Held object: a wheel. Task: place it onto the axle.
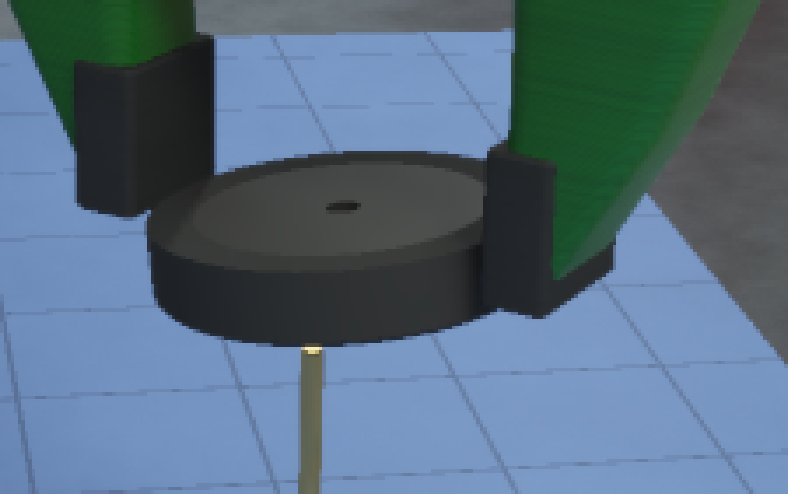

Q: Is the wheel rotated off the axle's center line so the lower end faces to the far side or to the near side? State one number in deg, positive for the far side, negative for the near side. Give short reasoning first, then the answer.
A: Lower end at (349, 280)
10 mm back along its center line: (342, 204)
If it were straight, that would be at (350, 205)
The difference has a component of 1.3 px to the far side
At about 2.76 px/mm, that's 1.3 / 2.76 = 0.5 mm
Its tail end leans asin(0.5 / 10) = 3° that way, so its lower end points to the near side
So: -3
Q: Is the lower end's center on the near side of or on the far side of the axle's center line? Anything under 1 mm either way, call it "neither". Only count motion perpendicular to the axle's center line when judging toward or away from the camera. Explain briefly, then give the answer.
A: Lower end at (349, 280), axle at (312, 348)
Gap along the axis ≈ 14.6 mm
Pushed straight on, it lands at (346, 385)
Its miss has a component of 36.8 px to the near side
Scale that way ≈ 3.06 px/mm
Offset = 36.8 / 3.06 = 12.0 mm
So: near side
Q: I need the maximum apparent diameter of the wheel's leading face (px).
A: 390
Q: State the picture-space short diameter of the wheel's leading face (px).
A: 127
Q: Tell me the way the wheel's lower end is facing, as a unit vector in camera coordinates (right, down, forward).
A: [0.05, 0.93, 0.37]
